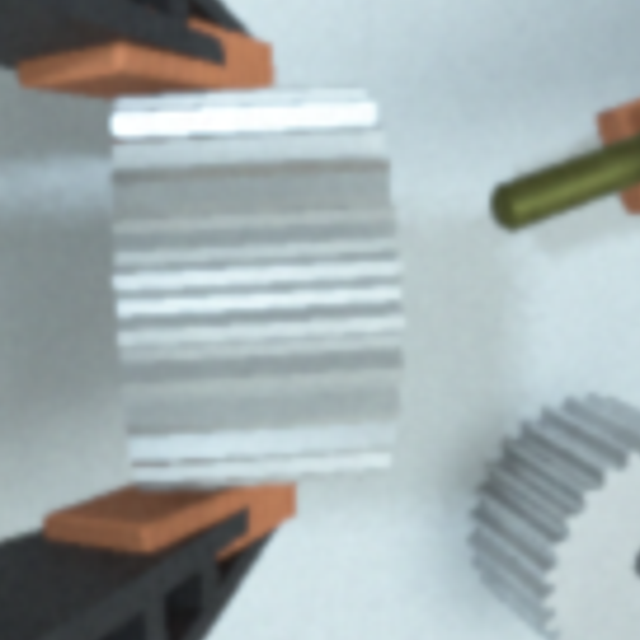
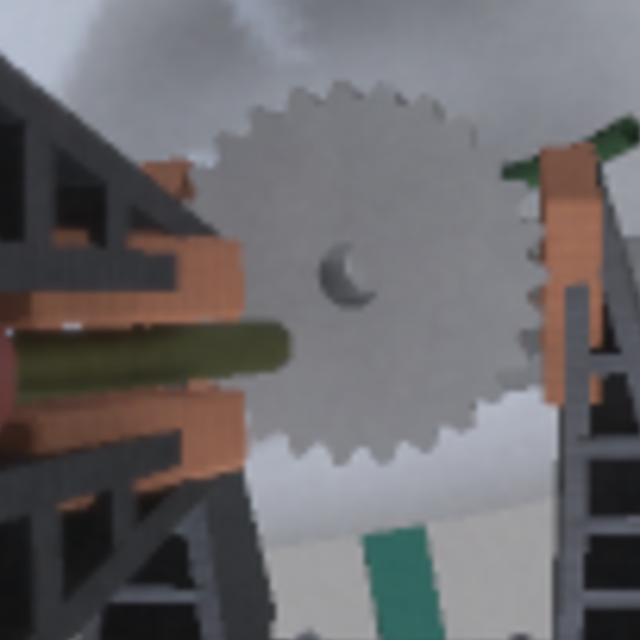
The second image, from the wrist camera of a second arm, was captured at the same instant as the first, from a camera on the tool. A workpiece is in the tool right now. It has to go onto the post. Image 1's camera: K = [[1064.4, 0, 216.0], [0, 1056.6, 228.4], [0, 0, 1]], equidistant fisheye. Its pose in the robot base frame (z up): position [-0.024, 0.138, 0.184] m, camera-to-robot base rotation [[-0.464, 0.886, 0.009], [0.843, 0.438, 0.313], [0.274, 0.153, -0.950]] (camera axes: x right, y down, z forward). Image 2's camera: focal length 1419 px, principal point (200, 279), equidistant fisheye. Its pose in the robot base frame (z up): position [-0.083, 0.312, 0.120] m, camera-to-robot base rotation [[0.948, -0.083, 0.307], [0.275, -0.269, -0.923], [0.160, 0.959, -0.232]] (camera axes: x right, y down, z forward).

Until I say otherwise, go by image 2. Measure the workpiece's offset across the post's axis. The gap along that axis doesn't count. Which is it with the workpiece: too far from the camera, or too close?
Too close to the camera, 3 mm.
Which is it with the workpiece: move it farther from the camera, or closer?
Move it farther from the camera, 3 mm.
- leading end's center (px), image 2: (351, 274)
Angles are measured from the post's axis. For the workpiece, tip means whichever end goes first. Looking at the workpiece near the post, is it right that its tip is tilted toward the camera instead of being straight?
Yes
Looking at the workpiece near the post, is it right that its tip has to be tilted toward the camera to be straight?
No
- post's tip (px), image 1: (495, 212)
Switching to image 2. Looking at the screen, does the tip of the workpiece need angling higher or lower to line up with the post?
Higher
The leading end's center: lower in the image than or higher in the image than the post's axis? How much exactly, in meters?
0.007 m higher
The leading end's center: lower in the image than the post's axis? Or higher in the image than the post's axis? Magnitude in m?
0.007 m higher
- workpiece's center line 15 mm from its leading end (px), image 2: (366, 267)
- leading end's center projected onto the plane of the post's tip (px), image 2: (296, 273)
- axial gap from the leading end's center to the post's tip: 0.013 m
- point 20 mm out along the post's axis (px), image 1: (304, 281)
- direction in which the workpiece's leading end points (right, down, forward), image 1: [1.00, -0.05, 0.02]
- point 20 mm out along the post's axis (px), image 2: (355, 338)
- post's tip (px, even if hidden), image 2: (273, 345)
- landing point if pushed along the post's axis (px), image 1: (481, 237)
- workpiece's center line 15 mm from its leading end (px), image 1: (216, 288)
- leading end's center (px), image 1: (365, 280)
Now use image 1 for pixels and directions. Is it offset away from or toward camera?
Away
